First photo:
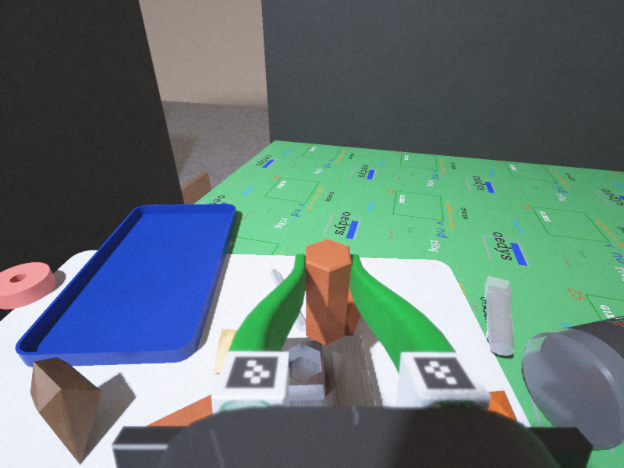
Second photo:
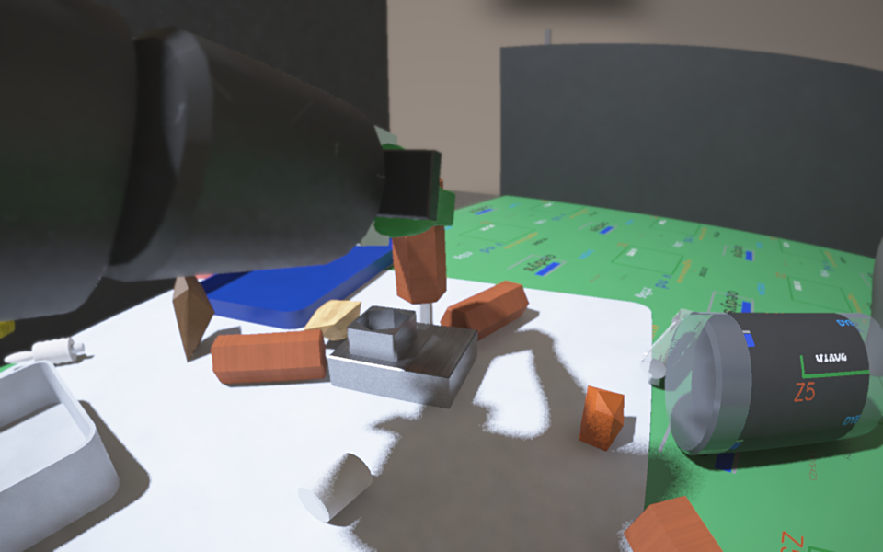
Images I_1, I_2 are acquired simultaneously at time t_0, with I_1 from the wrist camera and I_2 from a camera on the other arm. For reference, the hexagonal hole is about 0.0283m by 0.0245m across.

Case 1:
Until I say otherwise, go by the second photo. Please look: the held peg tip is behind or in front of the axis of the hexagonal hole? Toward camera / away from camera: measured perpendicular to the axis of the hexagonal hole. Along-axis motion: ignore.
behind
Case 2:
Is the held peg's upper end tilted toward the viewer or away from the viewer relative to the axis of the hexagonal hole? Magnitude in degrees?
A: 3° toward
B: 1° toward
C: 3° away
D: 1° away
A
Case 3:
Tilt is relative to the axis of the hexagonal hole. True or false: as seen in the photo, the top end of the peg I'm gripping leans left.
True
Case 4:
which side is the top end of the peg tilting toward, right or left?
left
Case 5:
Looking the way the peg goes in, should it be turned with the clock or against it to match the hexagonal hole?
Against it
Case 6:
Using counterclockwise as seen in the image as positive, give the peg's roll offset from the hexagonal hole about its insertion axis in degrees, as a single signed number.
-3
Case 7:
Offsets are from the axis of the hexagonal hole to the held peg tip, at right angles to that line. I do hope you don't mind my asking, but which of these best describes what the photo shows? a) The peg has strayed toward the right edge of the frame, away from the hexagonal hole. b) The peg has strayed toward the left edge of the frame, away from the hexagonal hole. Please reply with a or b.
a
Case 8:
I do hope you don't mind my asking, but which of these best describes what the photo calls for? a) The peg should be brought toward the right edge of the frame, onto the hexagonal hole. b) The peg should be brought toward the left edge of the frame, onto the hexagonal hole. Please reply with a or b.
b
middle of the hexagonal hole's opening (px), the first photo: (300, 361)
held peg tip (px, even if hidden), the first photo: (324, 328)
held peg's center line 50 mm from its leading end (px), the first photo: (327, 271)
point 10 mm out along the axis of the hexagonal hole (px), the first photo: (300, 351)
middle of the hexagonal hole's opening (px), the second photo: (382, 319)
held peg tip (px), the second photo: (422, 295)
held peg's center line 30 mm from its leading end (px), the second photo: (419, 243)
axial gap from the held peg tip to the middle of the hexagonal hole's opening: 0.83 cm
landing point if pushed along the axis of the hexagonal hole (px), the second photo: (422, 309)
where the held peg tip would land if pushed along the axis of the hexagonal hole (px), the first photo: (324, 336)
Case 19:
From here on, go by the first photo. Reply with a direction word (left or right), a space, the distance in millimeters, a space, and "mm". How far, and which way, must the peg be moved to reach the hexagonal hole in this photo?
left 14.8 mm
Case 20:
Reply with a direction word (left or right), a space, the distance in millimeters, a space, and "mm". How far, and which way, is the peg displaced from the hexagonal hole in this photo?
right 14.8 mm
